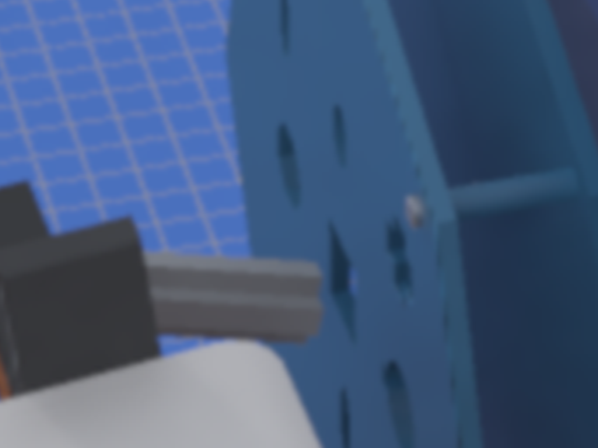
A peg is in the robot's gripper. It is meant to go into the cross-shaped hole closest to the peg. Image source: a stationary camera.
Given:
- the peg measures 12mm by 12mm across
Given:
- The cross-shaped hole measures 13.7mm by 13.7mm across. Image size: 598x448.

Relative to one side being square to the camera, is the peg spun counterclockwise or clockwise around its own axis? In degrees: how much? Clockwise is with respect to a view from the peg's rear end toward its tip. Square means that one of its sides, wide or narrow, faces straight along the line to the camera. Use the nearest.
Clockwise, 28 degrees
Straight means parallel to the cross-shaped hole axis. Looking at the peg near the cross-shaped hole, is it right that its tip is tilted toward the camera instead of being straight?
No
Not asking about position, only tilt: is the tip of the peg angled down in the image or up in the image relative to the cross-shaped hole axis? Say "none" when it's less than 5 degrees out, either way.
Down
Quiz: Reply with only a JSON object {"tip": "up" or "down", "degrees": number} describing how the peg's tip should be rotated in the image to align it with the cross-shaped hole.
{"tip": "up", "degrees": 13}
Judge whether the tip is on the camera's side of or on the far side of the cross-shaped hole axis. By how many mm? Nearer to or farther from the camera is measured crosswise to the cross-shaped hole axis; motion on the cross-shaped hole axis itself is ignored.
Unclear from this view: somewhere between 8.0 mm to the camera's side and 3.0 mm to the far side. A closer look or another angle would help.
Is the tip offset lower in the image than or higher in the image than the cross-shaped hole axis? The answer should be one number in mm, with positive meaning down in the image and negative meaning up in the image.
4.2
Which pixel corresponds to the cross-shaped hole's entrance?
[399, 259]
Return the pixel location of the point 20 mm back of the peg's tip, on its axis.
[186, 295]
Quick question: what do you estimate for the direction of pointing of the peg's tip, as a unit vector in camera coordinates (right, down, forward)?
[0.91, 0.07, 0.41]
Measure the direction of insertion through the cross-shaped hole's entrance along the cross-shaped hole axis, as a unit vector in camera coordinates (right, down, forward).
[0.95, -0.16, 0.28]
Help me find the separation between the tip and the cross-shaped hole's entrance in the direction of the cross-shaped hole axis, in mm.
14.8 mm
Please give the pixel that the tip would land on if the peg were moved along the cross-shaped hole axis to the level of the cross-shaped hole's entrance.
[403, 286]
